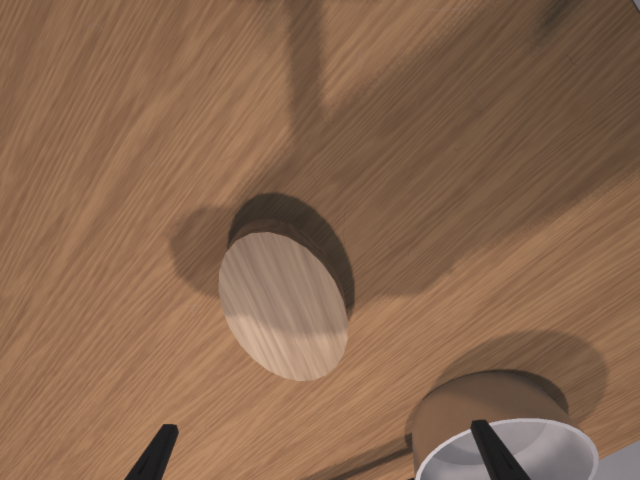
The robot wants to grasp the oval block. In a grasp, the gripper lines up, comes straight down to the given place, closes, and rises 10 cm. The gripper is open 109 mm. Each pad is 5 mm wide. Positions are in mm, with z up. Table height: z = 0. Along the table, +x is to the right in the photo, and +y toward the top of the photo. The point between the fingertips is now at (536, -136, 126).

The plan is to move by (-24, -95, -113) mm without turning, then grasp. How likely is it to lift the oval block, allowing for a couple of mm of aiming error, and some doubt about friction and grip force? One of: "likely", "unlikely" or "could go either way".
unlikely

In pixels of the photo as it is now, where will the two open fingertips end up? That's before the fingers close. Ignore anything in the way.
(220, 374) and (361, 372)

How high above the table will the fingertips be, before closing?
13 mm

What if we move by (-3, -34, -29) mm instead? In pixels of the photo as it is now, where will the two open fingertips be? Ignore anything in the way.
(205, 420) and (429, 417)

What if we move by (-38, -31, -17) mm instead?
(118, 438) and (359, 435)

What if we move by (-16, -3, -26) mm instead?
(163, 377) and (410, 374)

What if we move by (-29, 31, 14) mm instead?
(49, 402) and (412, 397)
